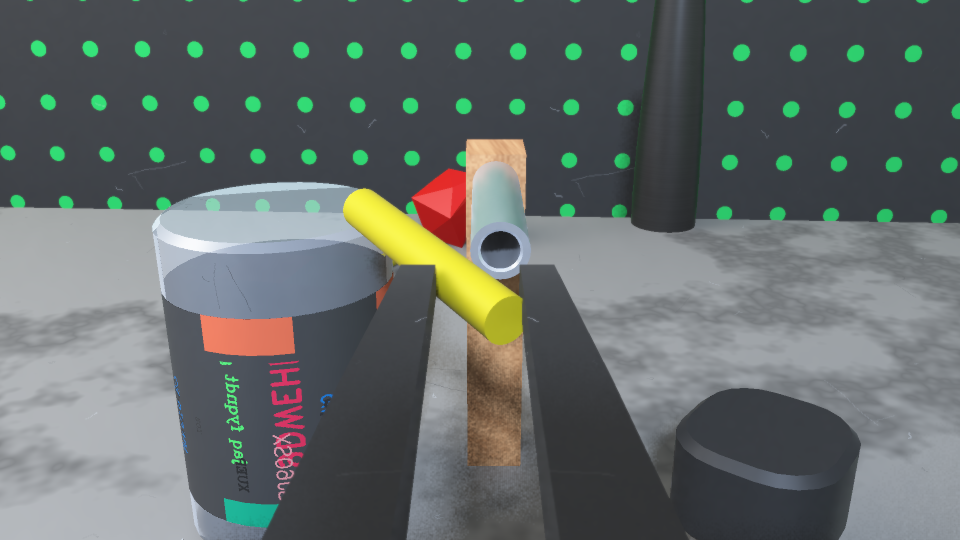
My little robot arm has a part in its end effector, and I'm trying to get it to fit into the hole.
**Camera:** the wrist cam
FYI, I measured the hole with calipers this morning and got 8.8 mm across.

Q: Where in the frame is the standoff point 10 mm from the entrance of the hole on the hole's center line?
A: x=501, y=266
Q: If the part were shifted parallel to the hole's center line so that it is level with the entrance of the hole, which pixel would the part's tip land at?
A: x=365, y=201
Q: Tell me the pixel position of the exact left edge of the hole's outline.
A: x=481, y=247
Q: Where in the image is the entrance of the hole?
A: x=500, y=250
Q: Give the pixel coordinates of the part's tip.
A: x=362, y=208
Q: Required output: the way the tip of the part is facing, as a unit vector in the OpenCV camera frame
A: [-0.52, -0.38, 0.77]
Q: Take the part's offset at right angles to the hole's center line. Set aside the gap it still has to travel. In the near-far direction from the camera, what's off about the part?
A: It's too near the camera.
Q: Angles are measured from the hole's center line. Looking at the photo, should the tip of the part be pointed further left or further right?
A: It should be pointed further right.
